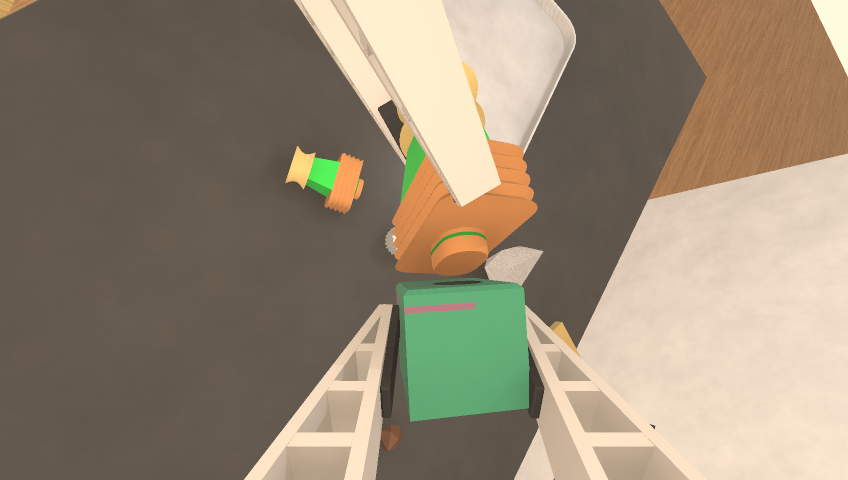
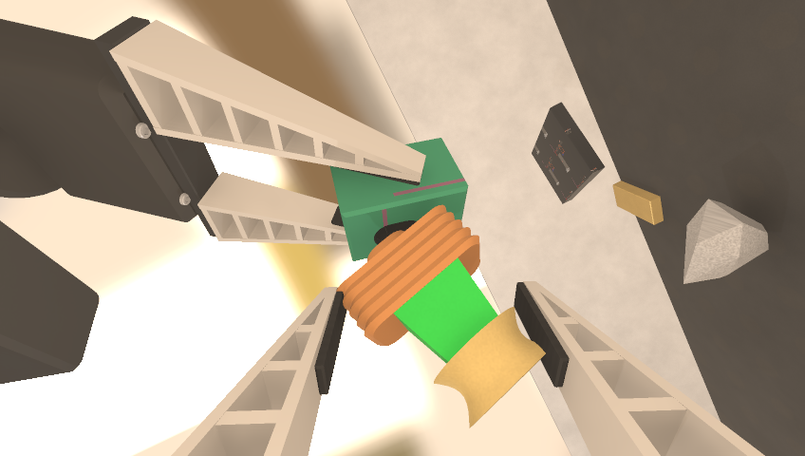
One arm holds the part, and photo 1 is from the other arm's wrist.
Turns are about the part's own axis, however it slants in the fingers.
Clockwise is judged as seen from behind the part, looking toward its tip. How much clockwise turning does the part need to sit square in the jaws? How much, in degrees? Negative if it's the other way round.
14
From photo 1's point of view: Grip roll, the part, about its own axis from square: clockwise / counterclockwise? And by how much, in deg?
14 degrees clockwise
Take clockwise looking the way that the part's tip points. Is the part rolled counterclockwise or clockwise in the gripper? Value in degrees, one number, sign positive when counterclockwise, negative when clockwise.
14
